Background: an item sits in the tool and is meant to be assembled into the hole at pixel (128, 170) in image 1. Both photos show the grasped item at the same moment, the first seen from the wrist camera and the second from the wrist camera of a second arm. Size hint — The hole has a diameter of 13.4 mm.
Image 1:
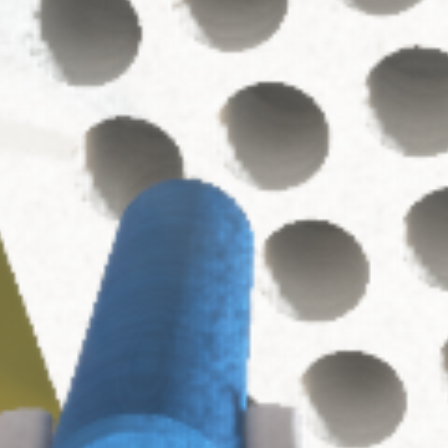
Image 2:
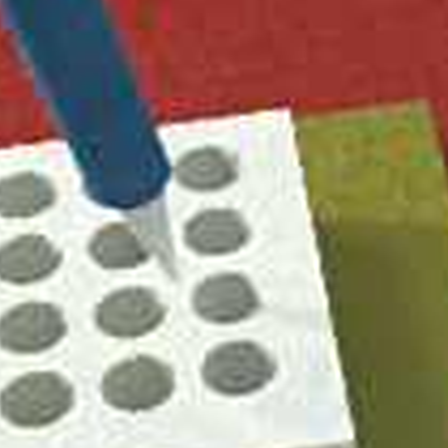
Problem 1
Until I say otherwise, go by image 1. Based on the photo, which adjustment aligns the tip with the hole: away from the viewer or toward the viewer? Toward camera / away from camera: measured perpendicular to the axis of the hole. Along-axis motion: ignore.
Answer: Away

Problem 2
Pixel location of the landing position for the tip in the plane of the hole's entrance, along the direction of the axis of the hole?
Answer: [200, 168]

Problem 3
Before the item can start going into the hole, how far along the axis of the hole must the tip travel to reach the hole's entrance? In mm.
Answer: 4.6 mm

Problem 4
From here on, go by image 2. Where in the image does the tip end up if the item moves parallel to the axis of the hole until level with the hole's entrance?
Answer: [180, 297]

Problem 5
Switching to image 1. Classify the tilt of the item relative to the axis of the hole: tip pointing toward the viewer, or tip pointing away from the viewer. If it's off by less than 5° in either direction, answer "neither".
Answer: Away

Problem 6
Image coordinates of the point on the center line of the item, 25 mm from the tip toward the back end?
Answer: [186, 238]

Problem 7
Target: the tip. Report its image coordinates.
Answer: [195, 183]

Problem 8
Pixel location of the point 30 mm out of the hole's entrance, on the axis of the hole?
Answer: [83, 279]

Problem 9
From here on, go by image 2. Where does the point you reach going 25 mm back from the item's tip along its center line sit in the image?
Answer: [135, 188]

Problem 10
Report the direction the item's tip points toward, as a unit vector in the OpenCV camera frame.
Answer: [0.11, 0.45, 0.89]

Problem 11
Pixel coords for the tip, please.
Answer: [176, 278]

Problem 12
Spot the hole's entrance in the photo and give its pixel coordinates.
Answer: [227, 297]

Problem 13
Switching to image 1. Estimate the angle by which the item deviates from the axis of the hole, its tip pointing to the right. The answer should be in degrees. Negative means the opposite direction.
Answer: -1.5

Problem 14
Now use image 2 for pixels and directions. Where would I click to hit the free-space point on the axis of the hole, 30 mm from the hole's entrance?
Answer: [202, 168]

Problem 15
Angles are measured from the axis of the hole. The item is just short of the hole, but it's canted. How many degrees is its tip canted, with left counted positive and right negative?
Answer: -7.7°

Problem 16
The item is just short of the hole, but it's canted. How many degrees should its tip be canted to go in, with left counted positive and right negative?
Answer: +7.7°
